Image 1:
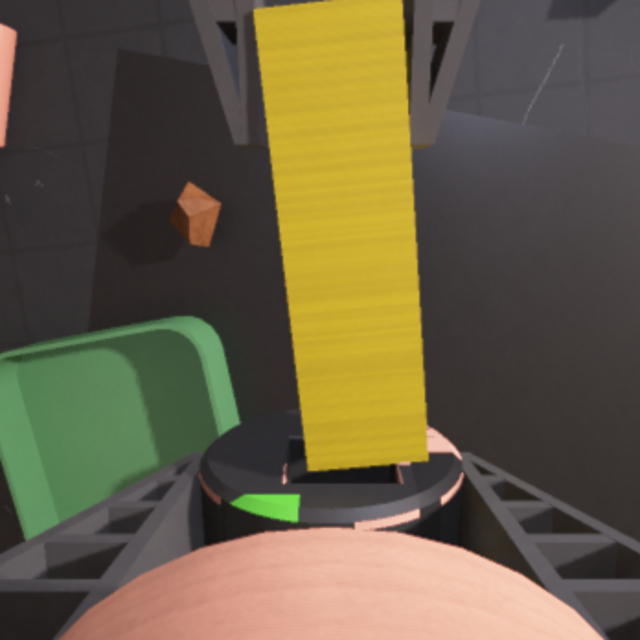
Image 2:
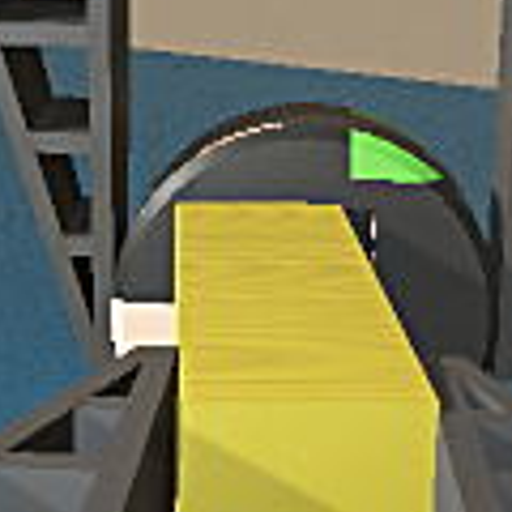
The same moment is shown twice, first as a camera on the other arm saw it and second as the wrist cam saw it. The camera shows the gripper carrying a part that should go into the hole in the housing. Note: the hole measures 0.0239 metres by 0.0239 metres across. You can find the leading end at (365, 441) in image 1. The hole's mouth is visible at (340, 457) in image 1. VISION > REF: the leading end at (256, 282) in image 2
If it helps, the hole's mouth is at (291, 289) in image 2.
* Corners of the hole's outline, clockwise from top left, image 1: (289, 436), (390, 436), (401, 482), (282, 482)
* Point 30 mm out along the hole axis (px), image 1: (341, 323)
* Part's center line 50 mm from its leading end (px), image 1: (343, 200)
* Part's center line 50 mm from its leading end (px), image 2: (281, 404)
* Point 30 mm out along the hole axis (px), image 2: (287, 353)
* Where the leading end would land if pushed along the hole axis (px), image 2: (257, 273)
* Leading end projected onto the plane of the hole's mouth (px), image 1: (364, 461)
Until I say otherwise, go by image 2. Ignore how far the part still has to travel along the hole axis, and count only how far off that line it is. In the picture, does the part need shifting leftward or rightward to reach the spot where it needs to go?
It needs shifting rightward.
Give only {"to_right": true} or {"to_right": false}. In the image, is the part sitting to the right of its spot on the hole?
{"to_right": false}
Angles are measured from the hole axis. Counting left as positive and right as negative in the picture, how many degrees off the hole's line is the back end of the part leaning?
-6°
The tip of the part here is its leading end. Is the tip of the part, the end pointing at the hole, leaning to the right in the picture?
No
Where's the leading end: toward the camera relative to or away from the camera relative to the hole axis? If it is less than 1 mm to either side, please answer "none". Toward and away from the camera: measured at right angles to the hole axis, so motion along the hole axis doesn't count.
Toward
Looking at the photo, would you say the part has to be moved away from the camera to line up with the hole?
Yes
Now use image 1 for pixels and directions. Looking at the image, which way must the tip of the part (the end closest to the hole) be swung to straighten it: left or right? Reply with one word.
left
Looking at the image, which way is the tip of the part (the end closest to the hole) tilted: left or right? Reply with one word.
right
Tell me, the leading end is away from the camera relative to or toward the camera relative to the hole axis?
Toward
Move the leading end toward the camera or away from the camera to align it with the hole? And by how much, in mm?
Away, 2.1 mm
